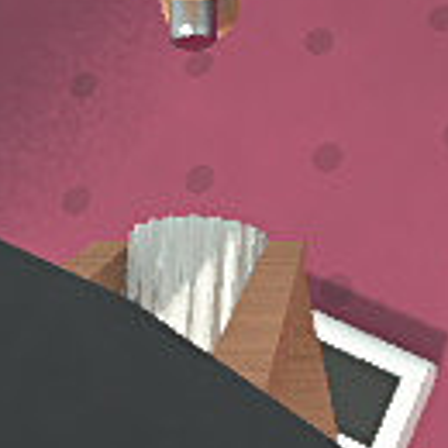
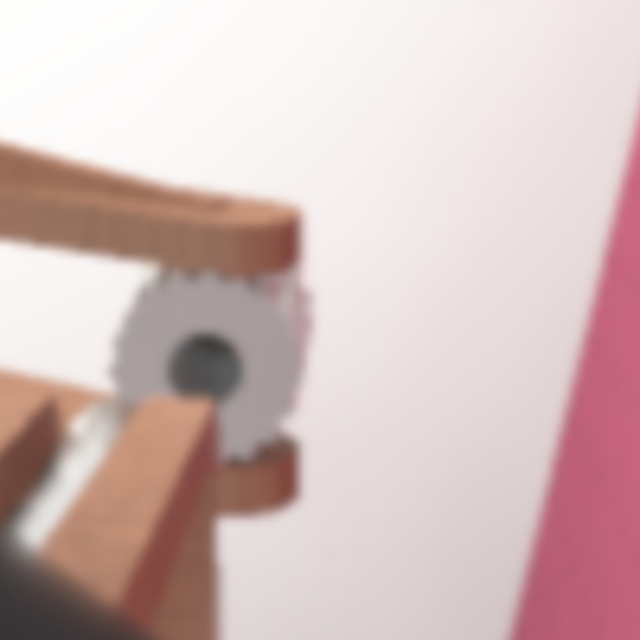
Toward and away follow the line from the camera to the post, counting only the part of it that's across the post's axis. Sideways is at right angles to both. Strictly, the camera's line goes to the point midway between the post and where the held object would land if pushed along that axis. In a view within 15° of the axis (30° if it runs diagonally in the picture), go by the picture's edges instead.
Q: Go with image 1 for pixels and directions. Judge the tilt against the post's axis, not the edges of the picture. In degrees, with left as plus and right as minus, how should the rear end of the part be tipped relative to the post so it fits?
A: -5°

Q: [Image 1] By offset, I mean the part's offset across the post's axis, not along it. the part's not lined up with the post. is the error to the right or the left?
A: to the right

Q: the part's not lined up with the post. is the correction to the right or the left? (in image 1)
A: to the left

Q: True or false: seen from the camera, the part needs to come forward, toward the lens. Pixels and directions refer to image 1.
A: True
